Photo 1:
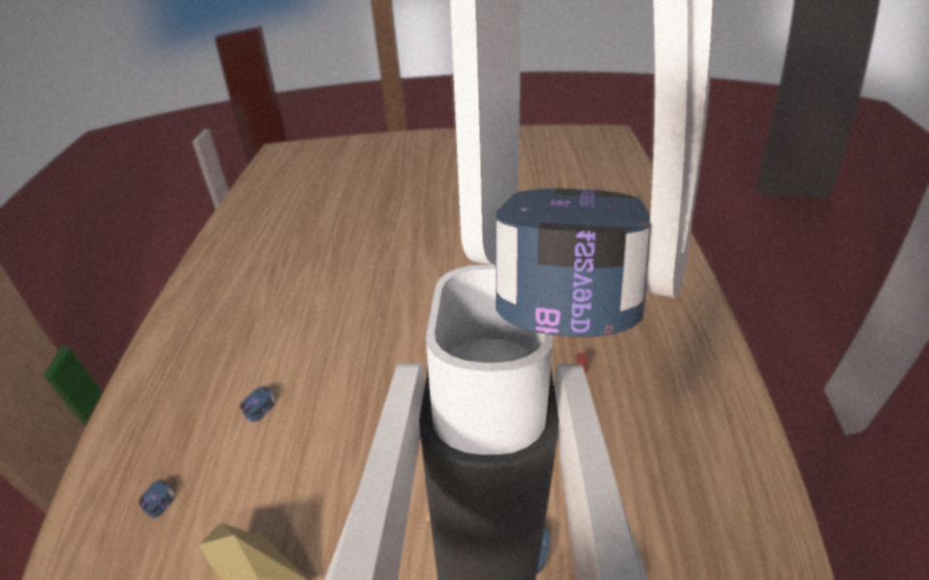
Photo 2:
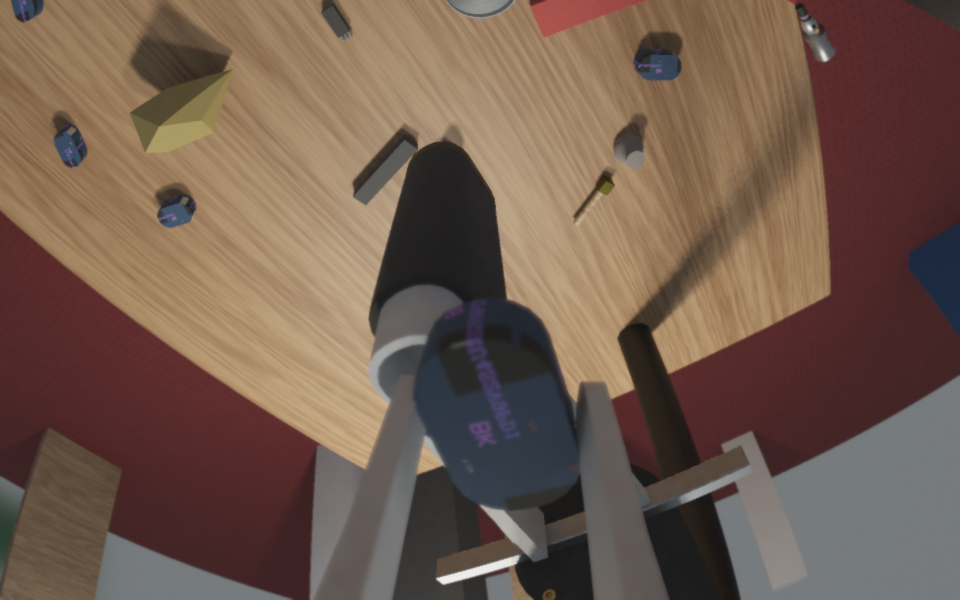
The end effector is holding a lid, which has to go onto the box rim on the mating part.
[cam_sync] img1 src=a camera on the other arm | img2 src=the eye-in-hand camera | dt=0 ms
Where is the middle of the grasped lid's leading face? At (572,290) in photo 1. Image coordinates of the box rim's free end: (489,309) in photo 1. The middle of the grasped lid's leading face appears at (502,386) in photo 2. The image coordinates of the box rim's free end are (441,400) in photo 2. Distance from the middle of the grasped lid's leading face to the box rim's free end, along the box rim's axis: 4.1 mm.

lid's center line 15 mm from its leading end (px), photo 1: (575,213)
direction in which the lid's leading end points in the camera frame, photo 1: [0.02, 0.94, 0.34]
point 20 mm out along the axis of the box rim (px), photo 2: (438,468)
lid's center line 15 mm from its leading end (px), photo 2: (500,431)
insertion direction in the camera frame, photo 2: [-0.03, -0.55, 0.83]
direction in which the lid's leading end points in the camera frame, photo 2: [0.06, -0.43, 0.90]
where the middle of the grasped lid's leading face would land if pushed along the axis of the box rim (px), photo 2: (501,373)
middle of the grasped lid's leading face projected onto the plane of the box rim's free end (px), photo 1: (570,309)
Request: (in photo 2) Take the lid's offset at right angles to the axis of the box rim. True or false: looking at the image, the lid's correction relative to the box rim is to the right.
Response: False
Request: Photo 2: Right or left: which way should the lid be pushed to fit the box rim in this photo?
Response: It should be pushed to the left.
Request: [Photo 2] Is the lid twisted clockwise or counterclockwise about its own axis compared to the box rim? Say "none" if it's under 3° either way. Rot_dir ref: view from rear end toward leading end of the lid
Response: clockwise
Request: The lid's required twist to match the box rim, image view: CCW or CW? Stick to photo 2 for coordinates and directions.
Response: CCW
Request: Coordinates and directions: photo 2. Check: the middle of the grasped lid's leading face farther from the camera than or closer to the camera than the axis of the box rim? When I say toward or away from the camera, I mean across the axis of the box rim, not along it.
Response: closer
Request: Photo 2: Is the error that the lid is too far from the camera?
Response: No
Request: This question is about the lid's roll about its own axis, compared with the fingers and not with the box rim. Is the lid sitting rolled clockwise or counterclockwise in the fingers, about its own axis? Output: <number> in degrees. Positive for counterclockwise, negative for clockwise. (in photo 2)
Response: +20
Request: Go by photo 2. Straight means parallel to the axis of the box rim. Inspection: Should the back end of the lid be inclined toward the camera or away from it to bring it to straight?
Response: The back end should be inclined 8° away from the camera.
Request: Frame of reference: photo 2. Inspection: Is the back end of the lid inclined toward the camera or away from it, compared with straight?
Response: The back end is inclined 8° toward the camera.
